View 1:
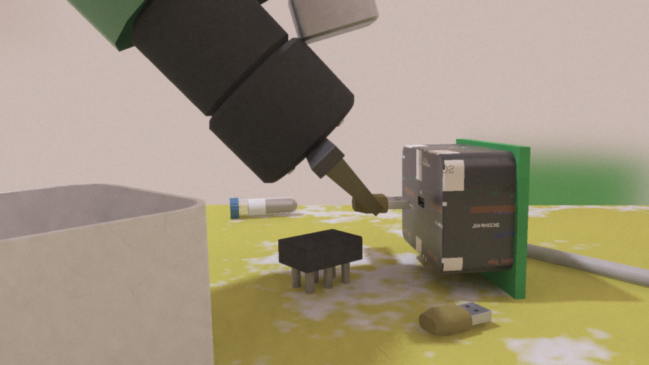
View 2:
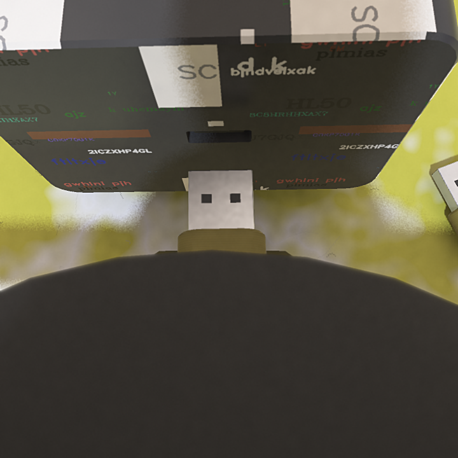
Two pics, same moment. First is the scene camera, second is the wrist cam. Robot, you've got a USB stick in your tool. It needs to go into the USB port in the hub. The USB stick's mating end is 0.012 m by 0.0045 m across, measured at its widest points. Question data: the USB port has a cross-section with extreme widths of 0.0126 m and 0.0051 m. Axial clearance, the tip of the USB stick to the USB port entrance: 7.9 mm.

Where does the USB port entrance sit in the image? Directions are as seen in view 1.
(421, 202)
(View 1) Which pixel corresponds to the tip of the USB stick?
(406, 202)
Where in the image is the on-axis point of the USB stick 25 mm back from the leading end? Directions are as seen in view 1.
(361, 203)
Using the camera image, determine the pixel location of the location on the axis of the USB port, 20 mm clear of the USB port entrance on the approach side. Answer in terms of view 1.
(384, 203)
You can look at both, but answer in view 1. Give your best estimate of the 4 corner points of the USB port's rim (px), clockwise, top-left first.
(417, 195), (424, 199), (424, 208), (417, 204)
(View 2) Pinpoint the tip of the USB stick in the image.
(220, 174)
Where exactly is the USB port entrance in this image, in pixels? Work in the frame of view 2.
(219, 136)
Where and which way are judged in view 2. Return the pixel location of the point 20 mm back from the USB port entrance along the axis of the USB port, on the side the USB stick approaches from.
(219, 235)
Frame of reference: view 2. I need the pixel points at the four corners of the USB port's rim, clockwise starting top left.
(185, 131), (251, 130), (251, 142), (188, 143)
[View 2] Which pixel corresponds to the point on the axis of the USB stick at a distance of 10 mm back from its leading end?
(221, 224)
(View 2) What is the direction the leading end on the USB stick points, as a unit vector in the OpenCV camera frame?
[-0.02, -0.96, 0.28]
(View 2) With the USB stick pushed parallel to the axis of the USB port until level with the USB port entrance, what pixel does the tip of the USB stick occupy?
(220, 136)
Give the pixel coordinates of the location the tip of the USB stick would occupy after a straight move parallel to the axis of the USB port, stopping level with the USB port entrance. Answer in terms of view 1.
(421, 201)
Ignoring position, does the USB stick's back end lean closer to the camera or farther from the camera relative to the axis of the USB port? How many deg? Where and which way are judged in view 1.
closer, 1°
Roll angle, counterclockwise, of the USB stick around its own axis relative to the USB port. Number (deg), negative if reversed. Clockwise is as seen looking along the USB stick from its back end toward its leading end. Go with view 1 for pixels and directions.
-2
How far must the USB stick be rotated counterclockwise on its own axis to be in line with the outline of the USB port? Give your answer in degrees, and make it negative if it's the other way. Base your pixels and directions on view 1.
2
